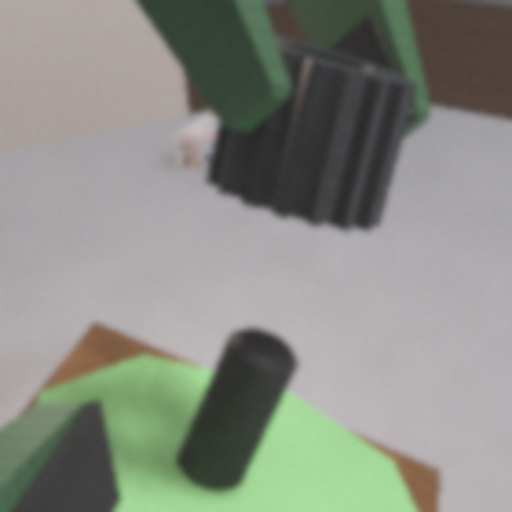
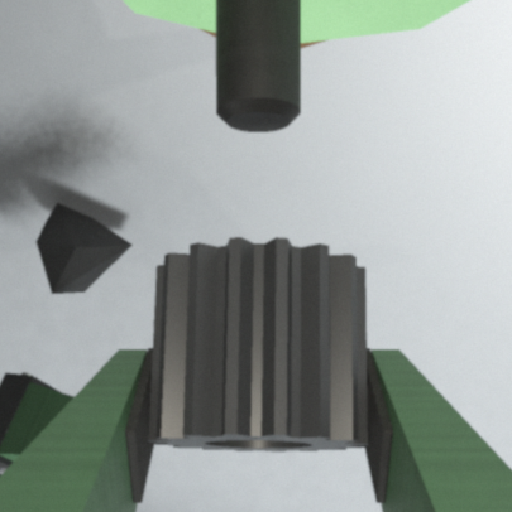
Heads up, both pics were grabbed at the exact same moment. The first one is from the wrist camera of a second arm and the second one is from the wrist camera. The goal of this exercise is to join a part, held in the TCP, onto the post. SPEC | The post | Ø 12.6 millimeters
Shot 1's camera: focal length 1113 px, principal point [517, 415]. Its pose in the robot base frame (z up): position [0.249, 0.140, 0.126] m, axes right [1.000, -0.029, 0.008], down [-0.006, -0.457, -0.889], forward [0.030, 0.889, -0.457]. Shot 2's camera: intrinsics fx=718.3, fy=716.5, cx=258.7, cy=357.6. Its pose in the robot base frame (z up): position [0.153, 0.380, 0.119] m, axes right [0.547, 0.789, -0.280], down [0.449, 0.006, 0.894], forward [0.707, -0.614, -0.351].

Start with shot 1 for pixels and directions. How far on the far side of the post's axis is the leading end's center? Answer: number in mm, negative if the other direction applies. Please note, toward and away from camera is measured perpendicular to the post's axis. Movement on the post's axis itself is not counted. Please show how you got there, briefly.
Shot 1: leading end at [294, 201], post at [267, 343]
Shot 2: leading end at [261, 274], post at [258, 122]
Let g be the gap along the axis, d the offset away from shot 1's camera, and s the offset to the right in shot 1
s ≈ -5.4 mm
In shot 1 it looks 22.9 mm out along the axis: 0.9 g + 0.43 d + 0.01 s = 22.9
In shot 2 it looks 0.4 mm across the axis (right is positive): 0.79 d + 0.62 s = 0.4
Solving: g = 23.2 mm, d = 4.7 mm
Answer: 4.7
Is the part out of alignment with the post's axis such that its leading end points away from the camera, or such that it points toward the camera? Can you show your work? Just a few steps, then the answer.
If it were straight, the part would be seen about 71° from end-on
It's seen about 78° from end-on
Its tail end leans 78 - 71 = 7° away from the camera, so its leading end points toward the camera
Answer: Toward
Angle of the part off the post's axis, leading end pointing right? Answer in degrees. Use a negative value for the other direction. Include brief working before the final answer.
Leading end at [294, 201]
20 mm back along its center line: [323, 79]
If it were straight, that would be at [343, 90]
The difference has a component of 22.6 px left
At about 6.61 px/mm, that's 22.6 / 6.61 = 3.4 mm
Its tail end leans asin(3.4 / 20) = 10° that way, so its leading end points right
Answer: 10
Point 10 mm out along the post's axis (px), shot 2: [258, 190]
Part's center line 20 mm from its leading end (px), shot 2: [258, 417]
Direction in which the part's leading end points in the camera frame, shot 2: [0.02, -0.98, 0.20]
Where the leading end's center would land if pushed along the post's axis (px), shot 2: [261, 106]
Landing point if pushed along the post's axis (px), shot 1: [242, 319]
